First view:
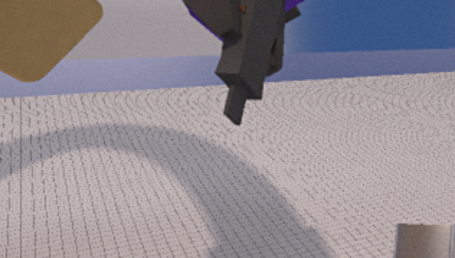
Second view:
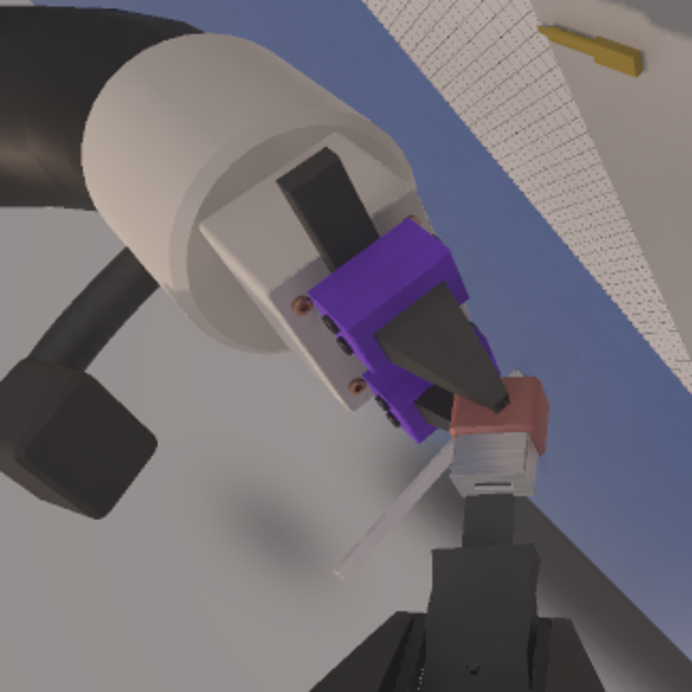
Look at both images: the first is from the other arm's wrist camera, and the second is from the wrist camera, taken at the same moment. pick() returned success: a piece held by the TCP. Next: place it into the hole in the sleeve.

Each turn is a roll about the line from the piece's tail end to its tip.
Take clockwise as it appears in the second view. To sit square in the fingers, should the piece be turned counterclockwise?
no

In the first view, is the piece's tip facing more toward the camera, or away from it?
toward
